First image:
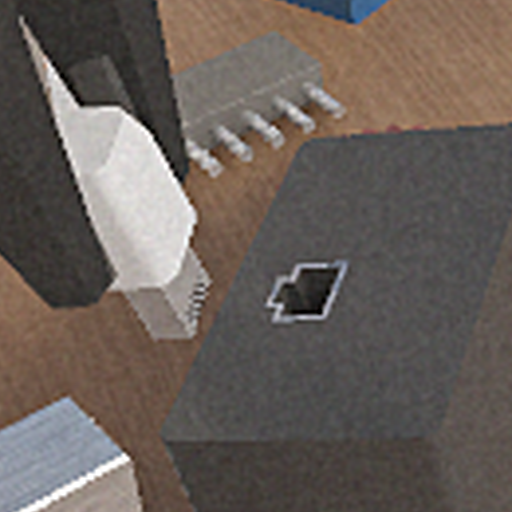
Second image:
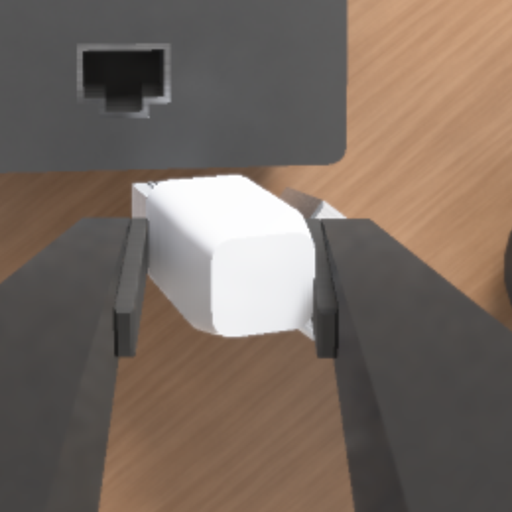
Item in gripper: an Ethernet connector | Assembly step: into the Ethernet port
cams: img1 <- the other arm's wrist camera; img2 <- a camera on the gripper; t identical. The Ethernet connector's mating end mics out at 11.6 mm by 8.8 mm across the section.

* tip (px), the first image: (182, 310)
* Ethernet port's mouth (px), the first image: (310, 291)
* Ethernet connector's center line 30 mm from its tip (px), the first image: (105, 184)
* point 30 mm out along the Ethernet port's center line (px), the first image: (255, 132)
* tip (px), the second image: (169, 202)
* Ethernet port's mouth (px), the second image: (123, 73)
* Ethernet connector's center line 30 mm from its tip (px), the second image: (237, 260)
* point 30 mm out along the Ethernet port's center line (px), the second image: (128, 110)
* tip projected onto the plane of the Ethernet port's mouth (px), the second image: (168, 197)
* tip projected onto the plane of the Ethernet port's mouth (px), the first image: (187, 322)
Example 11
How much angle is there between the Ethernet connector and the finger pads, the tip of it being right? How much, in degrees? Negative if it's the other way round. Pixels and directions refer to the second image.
-19
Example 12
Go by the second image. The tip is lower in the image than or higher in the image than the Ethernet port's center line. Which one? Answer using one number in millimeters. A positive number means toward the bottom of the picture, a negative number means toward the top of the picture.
19.1
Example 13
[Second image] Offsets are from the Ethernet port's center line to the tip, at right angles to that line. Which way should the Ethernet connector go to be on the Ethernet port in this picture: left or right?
left
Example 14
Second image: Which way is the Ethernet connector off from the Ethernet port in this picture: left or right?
right
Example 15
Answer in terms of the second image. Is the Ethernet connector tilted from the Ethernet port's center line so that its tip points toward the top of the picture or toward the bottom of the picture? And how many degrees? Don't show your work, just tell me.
down, 1°
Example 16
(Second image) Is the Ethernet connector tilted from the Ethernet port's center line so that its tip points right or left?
left
